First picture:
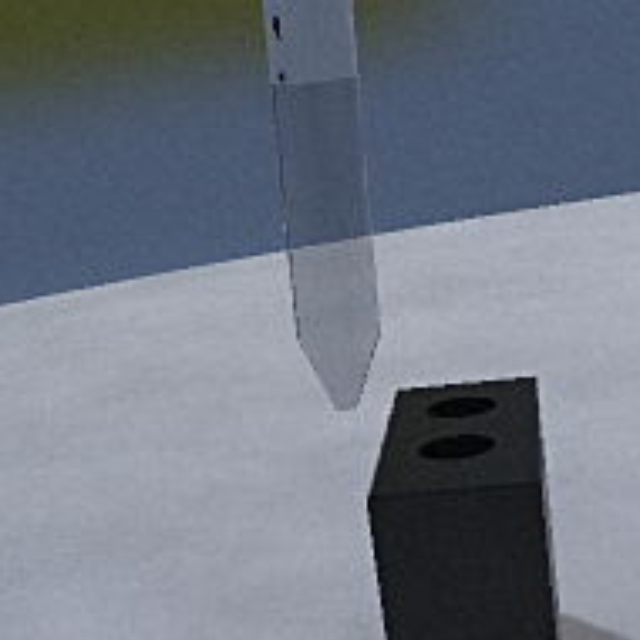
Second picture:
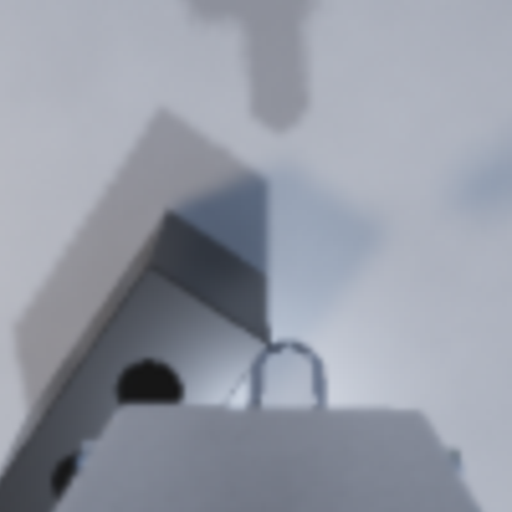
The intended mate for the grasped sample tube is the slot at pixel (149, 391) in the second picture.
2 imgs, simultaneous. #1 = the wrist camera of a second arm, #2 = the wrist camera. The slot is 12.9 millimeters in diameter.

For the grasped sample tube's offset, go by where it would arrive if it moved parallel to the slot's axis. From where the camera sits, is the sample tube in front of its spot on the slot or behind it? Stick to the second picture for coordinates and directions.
in front

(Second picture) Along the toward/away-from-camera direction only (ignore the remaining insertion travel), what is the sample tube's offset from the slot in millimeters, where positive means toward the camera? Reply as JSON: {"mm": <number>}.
{"mm": 15.0}

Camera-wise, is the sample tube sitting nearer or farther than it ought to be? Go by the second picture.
nearer

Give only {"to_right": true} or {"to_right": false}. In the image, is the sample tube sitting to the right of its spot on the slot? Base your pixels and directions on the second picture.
{"to_right": true}

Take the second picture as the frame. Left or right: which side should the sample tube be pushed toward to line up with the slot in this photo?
left
